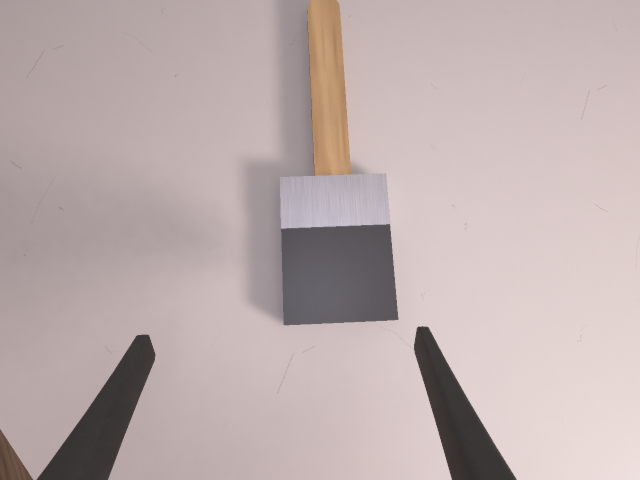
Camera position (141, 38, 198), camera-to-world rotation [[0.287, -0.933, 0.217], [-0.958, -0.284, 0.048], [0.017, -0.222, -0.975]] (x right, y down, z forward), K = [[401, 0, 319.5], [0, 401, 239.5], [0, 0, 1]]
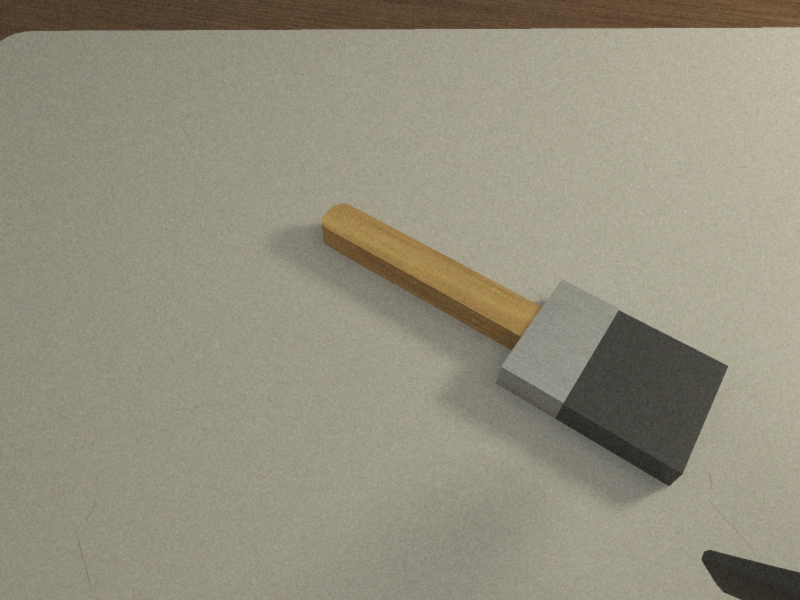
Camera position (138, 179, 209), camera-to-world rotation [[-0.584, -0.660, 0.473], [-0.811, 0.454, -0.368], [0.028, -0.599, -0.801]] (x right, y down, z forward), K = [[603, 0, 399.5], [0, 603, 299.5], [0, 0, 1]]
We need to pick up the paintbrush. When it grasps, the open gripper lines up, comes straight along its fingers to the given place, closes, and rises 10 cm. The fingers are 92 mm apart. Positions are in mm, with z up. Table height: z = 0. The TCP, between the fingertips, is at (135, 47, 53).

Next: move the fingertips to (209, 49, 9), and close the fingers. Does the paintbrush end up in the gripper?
Yes.

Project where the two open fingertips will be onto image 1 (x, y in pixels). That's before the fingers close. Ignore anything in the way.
(239, 192) and (424, 188)
